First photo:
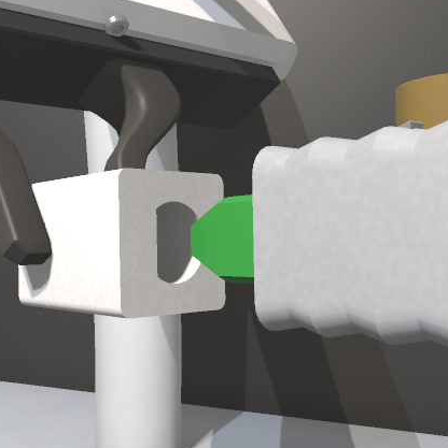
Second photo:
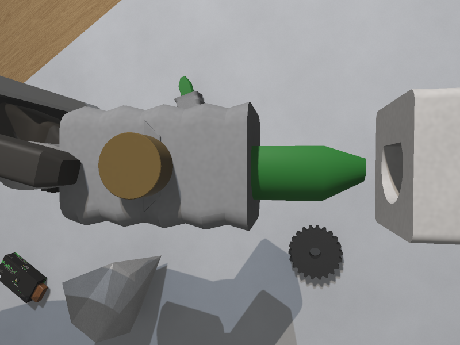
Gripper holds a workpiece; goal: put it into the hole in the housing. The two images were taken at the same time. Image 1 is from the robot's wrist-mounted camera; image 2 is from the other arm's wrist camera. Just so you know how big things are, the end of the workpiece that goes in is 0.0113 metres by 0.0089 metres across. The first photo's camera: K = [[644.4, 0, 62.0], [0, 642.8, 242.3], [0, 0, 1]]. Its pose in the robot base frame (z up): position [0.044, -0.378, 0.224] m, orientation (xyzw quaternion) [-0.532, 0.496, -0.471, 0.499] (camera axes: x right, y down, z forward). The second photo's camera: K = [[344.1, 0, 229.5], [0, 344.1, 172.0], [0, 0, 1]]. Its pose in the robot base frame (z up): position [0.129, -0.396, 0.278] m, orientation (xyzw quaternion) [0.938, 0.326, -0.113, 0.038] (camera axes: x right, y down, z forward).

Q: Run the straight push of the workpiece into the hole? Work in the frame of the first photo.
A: Yes. It's lined up and straight, so slide it straight in.
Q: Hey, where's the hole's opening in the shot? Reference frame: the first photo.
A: [175, 242]
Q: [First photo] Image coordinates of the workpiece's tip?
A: [197, 240]
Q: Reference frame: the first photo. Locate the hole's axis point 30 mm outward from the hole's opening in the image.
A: [375, 238]
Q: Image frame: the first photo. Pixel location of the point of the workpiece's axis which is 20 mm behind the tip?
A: [327, 237]
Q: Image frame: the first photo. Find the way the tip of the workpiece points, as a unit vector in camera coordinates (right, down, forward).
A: [-0.56, 0.01, 0.83]
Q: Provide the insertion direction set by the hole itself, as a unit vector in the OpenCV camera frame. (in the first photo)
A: [-0.56, 0.01, 0.83]
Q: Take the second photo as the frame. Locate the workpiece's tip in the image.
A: [363, 167]
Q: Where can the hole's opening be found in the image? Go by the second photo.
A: [391, 166]
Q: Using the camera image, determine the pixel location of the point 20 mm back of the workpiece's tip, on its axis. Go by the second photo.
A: [240, 166]
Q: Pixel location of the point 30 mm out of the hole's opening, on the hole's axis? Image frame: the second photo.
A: [208, 165]
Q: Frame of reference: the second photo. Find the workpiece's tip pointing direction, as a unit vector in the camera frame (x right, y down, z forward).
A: [0.98, 0.01, -0.18]
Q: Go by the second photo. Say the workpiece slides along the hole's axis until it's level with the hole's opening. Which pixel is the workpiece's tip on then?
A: [391, 167]
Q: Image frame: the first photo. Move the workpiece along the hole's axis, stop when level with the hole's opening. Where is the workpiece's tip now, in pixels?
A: [175, 240]
